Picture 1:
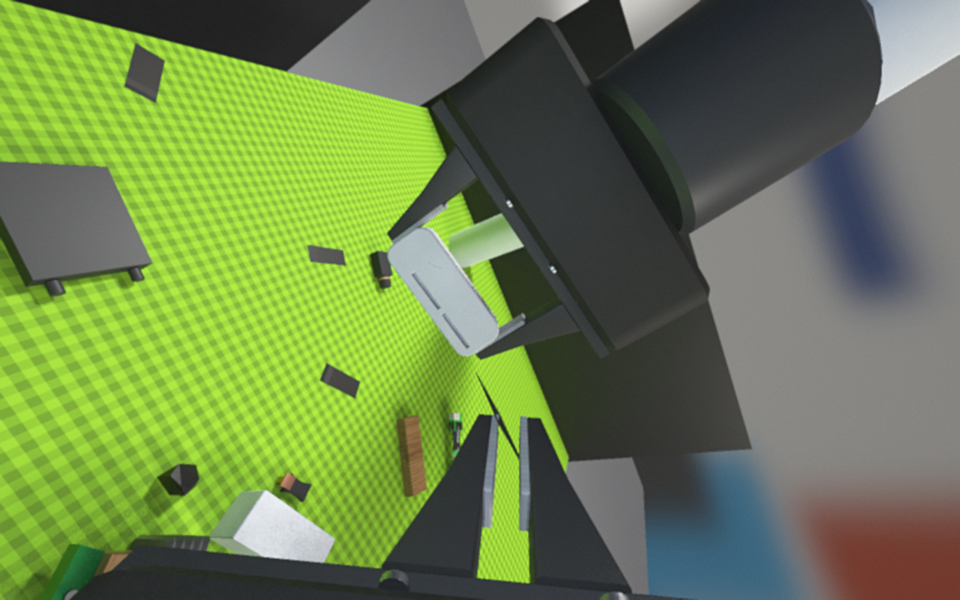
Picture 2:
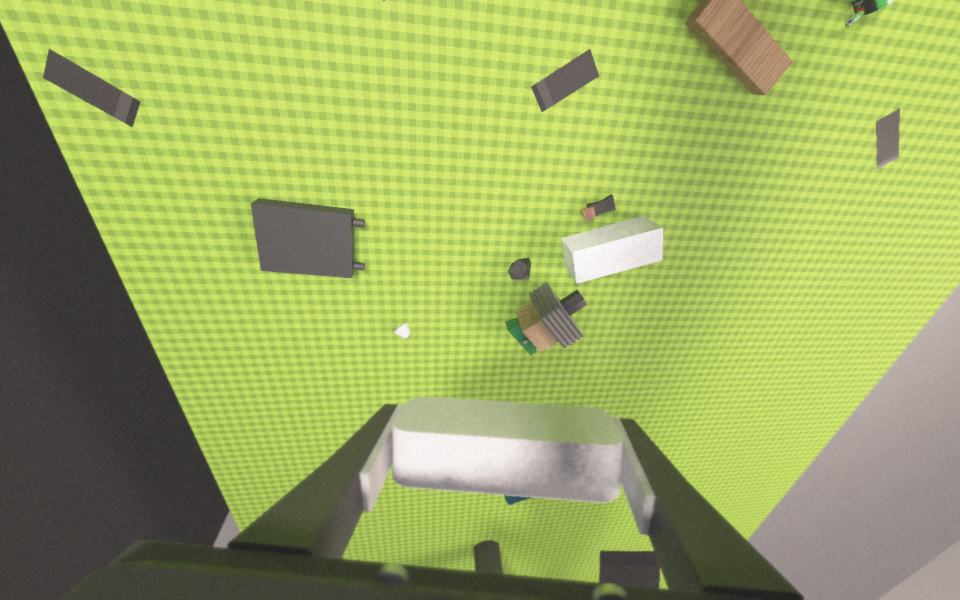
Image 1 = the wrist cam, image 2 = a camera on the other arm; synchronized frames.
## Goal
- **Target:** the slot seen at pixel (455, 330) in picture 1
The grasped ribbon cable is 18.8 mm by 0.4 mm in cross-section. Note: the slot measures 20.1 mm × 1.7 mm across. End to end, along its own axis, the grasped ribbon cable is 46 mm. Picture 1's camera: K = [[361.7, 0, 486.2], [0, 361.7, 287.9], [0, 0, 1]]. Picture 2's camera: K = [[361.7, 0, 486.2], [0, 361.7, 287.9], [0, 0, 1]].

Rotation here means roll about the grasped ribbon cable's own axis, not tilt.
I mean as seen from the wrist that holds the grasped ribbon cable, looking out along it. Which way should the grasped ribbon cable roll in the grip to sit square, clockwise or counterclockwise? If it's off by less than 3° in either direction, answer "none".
Clockwise
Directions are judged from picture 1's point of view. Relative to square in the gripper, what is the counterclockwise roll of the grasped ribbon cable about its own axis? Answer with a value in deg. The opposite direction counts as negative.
+30
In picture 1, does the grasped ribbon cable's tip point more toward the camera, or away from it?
Away
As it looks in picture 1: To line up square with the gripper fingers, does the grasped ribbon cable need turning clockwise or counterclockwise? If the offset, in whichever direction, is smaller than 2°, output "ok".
Clockwise
